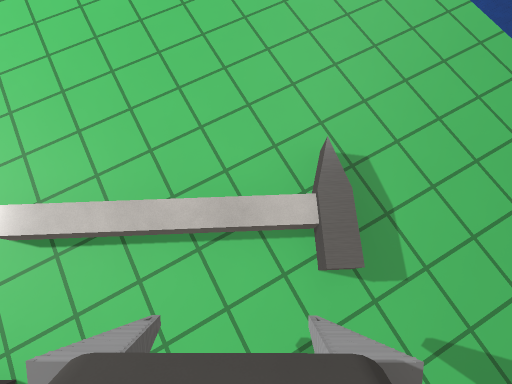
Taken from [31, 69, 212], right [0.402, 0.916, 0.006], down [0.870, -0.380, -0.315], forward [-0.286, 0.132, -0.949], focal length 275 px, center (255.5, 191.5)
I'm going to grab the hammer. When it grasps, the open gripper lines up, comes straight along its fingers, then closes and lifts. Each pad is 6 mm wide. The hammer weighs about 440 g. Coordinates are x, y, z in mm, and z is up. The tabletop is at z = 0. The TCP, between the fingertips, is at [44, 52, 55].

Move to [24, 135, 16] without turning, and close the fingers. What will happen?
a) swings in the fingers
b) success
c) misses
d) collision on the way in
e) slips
b

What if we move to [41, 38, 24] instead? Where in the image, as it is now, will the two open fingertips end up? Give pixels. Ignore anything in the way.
[153, 319] and [277, 319]

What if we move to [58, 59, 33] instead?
[191, 335] and [323, 335]
